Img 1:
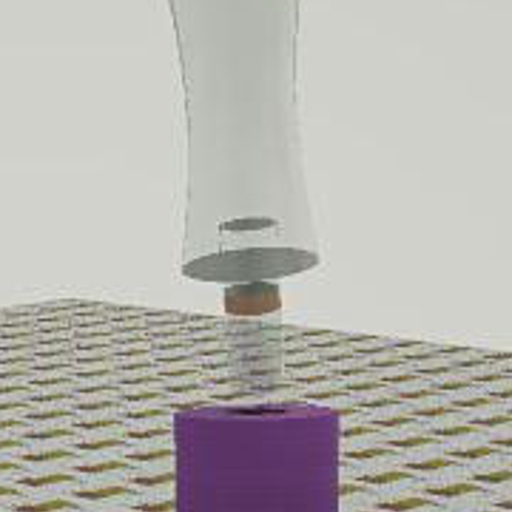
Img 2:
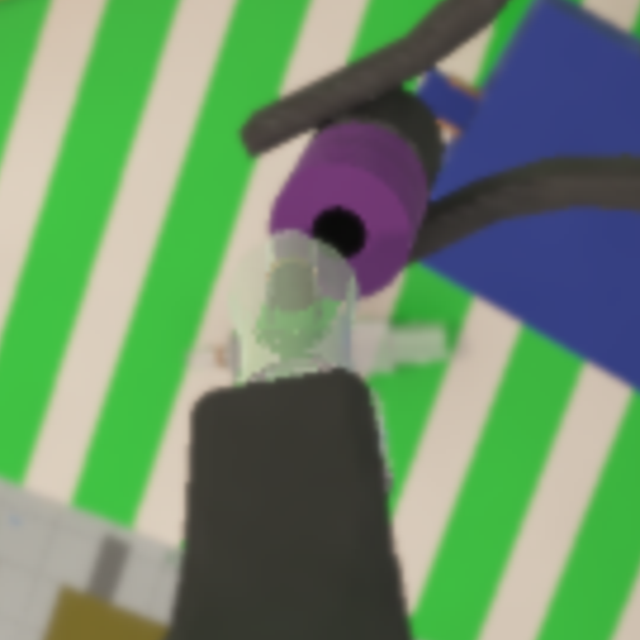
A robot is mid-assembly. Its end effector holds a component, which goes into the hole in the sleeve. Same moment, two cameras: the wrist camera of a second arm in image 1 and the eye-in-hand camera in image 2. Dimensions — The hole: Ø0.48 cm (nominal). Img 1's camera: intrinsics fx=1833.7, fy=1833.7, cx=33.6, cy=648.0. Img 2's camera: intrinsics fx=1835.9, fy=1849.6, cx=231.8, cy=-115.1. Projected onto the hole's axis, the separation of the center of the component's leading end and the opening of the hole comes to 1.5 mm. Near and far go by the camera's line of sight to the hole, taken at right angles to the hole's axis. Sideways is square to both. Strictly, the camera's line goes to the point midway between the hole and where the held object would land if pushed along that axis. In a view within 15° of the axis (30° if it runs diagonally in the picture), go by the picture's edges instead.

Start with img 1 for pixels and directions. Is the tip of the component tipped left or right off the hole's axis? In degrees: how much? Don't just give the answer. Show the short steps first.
Tip at (257,387)
20 mm back along its center line: (242,122)
If it were straight, that would be at (257,118)
The difference has a component of 15.1 px left
At about 13.67 px/mm, that's 15.1 / 13.67 = 1.1 mm
Its back end leans asin(1.1 / 20) = 3° that way, so its tip points right
Answer: Right, 3°

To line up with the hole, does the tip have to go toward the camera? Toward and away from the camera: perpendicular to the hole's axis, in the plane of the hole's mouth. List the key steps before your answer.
Img 1: tip at (257,387), hole at (256,411)
Img 2: tip at (289,252), hole at (339,233)
Let g be the gap along the axis, d the offset away from img 1's camera, and s the offset to the right in img 1
s ≈ 0.1 mm
In img 1 it looks 1.9 mm out along the axis: 1.0 g + 0.09 d = 1.9
In img 2 it looks -3.1 mm across the axis (right is positive): -0.71 d - 0.7 s = -3.1
Solving: g = 1.5 mm, d = 4.3 mm
Answer: Yes

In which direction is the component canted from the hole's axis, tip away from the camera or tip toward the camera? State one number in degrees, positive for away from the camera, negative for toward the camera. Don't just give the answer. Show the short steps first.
If it were straight, the component would be seen about 86° from end-on
It's seen about 72° from end-on
Its back end leans 86 - 72 = 14° toward the camera, so its tip points away from the camera
Answer: 14
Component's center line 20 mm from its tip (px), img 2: (296,353)
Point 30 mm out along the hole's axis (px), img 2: (261,398)
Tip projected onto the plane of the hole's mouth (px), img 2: (293,245)
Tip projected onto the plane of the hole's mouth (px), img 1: (257,406)
